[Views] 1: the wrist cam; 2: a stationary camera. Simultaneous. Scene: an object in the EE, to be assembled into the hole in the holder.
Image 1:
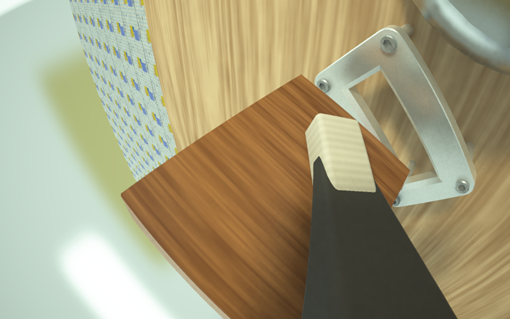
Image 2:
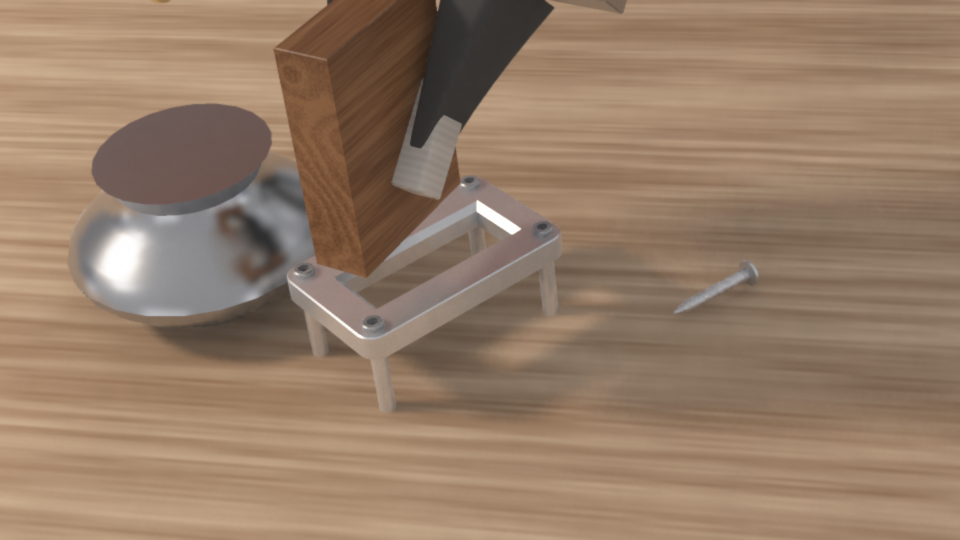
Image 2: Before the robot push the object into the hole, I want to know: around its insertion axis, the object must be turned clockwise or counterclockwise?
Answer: Clockwise
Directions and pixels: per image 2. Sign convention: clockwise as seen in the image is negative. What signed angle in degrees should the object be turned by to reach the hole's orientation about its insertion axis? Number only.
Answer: -20.8
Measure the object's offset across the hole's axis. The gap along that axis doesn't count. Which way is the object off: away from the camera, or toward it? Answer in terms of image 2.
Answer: toward
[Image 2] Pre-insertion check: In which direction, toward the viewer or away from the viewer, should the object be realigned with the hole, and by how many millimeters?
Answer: Away from the viewer, 11.6 mm
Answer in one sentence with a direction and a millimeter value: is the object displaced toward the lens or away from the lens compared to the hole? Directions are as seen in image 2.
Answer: It is displaced 11.6 mm toward the lens.
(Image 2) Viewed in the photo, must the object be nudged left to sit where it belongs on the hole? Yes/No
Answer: No
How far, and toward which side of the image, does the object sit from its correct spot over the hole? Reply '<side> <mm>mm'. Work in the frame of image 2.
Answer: left 9.5mm
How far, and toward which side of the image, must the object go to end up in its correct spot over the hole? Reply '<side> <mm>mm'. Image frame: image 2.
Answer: right 9.5mm
